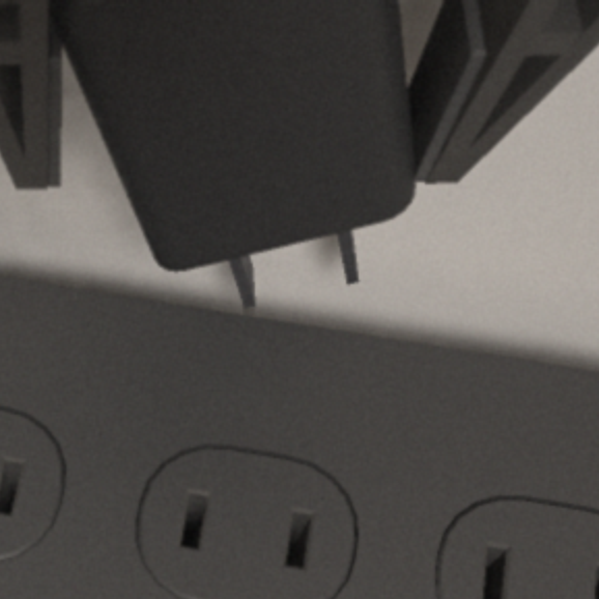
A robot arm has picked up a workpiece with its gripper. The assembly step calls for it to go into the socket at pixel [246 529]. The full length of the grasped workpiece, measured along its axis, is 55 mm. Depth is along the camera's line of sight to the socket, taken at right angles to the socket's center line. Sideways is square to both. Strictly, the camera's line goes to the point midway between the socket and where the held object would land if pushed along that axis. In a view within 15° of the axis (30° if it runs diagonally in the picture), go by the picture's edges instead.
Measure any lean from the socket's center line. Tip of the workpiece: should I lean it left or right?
Left.
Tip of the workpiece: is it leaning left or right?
Right.
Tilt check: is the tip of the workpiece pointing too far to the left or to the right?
right
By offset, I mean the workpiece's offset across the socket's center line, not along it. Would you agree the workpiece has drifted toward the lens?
No
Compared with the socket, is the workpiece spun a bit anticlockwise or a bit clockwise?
anticlockwise
